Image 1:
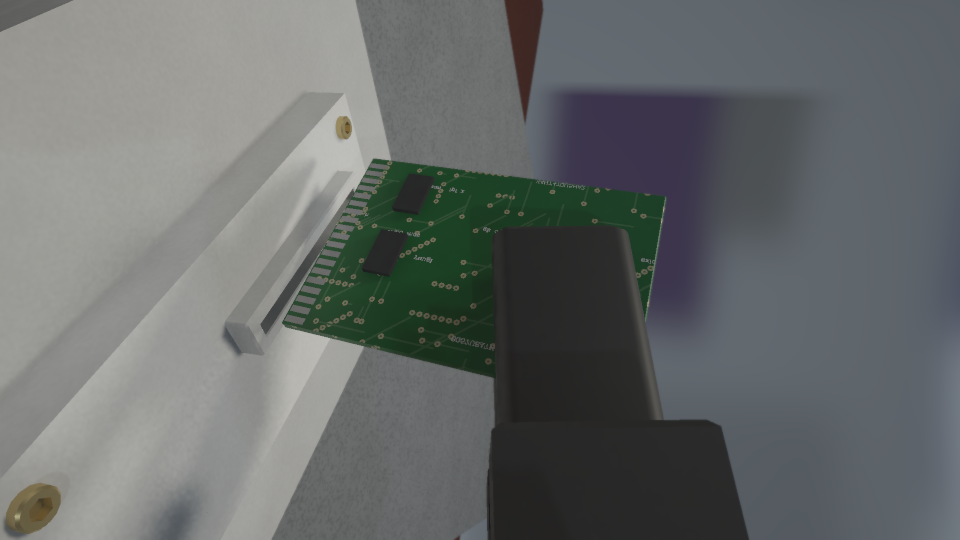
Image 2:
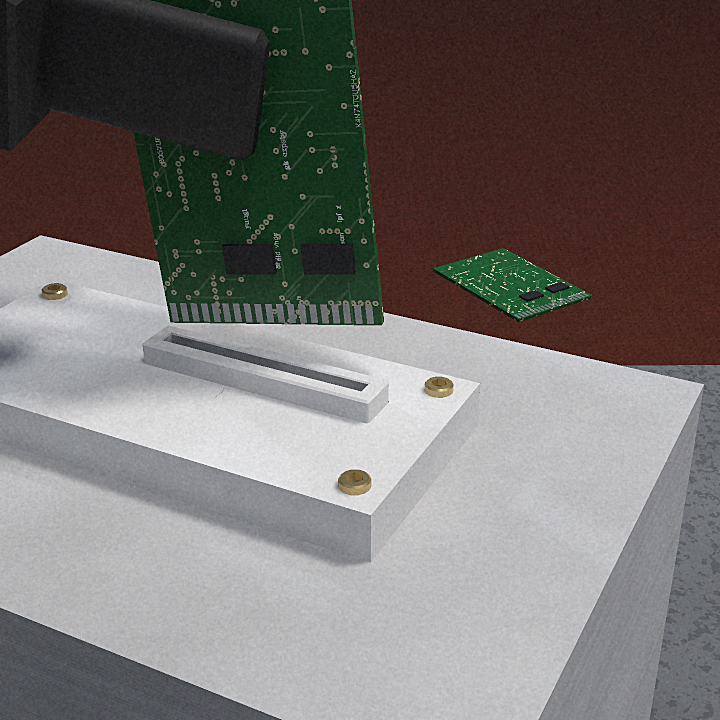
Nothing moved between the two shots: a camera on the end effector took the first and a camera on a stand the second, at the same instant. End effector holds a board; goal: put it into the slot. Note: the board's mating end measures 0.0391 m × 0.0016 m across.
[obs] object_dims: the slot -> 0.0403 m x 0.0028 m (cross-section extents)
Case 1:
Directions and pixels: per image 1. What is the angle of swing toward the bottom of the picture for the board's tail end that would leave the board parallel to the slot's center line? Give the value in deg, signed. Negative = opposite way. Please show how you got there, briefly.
Leading end at (332, 235)
50 mm back along its center line: (599, 283)
If it were straight, that would be at (603, 259)
The difference has a component of 23.7 px toward the bottom of the picture
At about 6.05 px/mm, that's 23.7 / 6.05 = 3.9 mm
Its tail end leans asin(3.9 / 50) = 4° that way, so its leading end points toward the top of the picture
Answer: -4
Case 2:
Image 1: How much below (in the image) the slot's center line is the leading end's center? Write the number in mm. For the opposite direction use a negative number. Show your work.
Leading end at (332, 235), slot at (315, 252)
Gap along the axis ≈ 5.1 mm
Pushed straight in, it lands at (308, 232)
Its miss has a component of 18.7 px toward the top of the picture
Scale that way ≈ 5.15 px/mm
Offset = 18.7 / 5.15 = 3.6 mm
Answer: -3.6
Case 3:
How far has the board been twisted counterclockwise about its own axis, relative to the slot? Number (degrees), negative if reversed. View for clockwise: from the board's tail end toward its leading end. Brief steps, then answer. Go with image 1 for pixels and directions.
Across its leading end, its midline runs from (283, 324) to (373, 161)
Matched to the slot, that would run from (272, 309) to (379, 178)
So it's rolled about 13° counterclockwise
Answer: +13
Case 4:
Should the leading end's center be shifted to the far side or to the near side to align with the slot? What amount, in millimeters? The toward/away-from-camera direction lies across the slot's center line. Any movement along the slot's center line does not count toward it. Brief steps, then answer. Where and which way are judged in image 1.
Image 1: leading end at (332, 235), slot at (315, 252)
Image 2: leading end at (275, 322), slot at (261, 360)
Let g be the gap along the axis, d the offset away from image 1's camera, and s the offset downward in image 1
s ≈ -3.6 mm
In image 1 it looks 2.7 mm out along the axis: 0.87 g + 0.5 d + 0.01 s = 2.7
In image 2 it looks 6.5 mm out along the axis: 0.87 g - 0.47 d - 0.12 s = 6.5
Solving: g = 5.1 mm, d = -3.4 mm
Answer: 3.4 mm to the far side
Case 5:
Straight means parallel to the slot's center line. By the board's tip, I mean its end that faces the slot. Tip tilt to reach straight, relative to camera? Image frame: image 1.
4° toward the camera.
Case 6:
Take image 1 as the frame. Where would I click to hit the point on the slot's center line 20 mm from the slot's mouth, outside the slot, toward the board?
(411, 261)
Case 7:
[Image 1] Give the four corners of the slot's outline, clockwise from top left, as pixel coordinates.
(353, 187), (356, 198), (266, 335), (261, 324)
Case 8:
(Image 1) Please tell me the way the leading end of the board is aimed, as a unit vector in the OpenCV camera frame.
[-0.94, -0.17, 0.28]
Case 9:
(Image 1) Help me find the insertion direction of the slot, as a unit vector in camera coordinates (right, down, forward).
[-0.97, -0.10, 0.22]
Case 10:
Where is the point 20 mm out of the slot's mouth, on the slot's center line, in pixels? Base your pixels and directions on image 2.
(256, 255)
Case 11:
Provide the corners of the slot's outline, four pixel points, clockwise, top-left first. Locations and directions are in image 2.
(162, 339), (171, 333), (368, 383), (360, 390)
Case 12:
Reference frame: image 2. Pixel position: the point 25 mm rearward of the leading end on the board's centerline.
(254, 186)
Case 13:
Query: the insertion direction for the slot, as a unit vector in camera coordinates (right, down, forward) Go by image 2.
[0.01, 0.87, 0.49]
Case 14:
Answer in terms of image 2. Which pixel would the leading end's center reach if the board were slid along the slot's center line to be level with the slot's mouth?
(276, 348)
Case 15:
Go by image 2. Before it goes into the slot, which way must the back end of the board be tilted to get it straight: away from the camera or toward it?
The back end must be tilted 3° toward the camera.
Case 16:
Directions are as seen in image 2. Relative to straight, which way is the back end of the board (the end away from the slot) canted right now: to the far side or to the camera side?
Far side
